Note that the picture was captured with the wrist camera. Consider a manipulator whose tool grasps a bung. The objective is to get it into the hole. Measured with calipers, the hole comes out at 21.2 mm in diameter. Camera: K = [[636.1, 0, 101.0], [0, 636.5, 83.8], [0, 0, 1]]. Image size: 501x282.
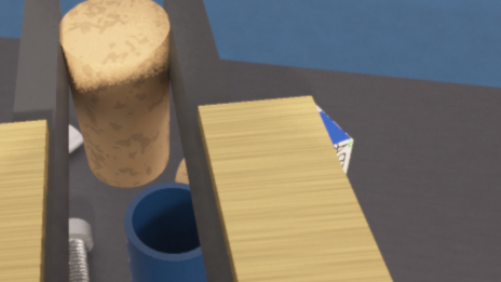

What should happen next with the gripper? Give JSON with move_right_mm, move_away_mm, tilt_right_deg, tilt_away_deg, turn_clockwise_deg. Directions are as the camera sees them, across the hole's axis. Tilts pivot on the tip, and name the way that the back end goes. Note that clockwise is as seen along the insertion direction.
{"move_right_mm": 9.8, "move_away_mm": 0.5, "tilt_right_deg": 0, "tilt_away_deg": 3, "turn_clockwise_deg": 0}
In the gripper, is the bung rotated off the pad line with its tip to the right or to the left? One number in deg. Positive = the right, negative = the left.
1
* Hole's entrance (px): [173, 219]
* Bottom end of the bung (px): [128, 155]
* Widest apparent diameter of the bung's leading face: 80 px
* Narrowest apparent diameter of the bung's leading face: 61 px
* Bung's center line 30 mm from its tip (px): [117, 57]
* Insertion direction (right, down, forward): [0.10, 0.77, 0.63]
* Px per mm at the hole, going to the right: 3.9
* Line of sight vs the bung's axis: 41 degrees
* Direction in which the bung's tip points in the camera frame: [0.10, 0.73, 0.68]
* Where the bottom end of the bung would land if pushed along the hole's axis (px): [135, 222]
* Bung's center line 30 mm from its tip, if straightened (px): [117, 52]
